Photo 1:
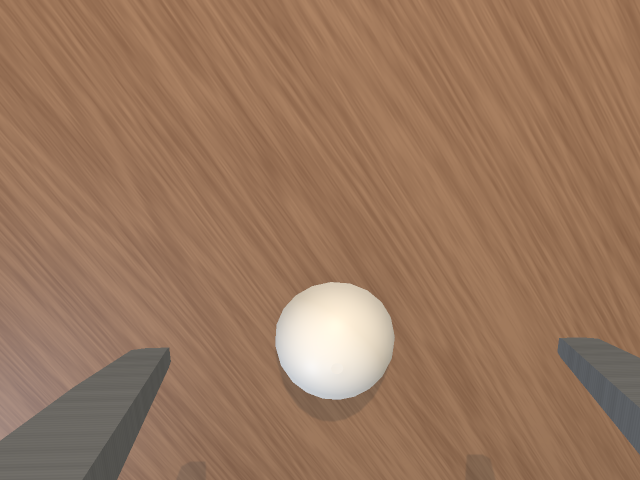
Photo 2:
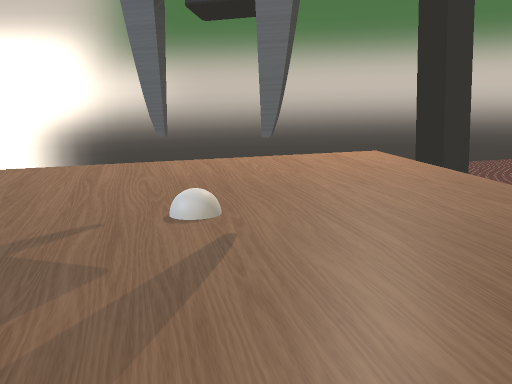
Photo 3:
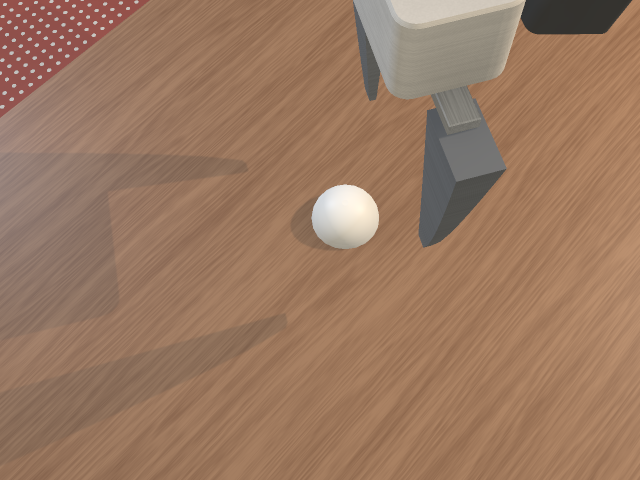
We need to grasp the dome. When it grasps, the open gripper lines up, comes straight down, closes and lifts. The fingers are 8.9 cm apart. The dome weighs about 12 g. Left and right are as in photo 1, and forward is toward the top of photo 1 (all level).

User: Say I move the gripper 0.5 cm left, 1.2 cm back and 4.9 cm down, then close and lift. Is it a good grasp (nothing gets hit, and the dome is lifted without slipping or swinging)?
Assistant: No
